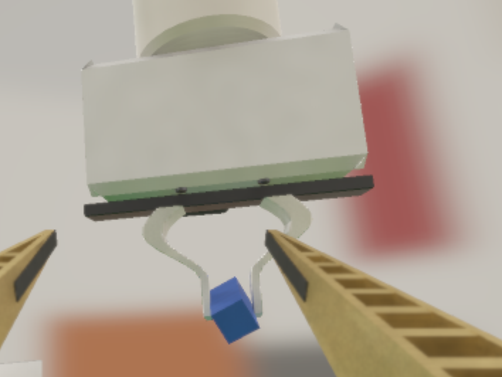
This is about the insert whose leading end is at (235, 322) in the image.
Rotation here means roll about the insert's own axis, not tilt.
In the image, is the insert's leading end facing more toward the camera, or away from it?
Toward
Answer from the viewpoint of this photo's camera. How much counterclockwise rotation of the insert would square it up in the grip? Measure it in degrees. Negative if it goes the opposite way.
-26
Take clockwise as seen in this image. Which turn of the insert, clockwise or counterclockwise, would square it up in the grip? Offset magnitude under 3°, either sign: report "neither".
Clockwise
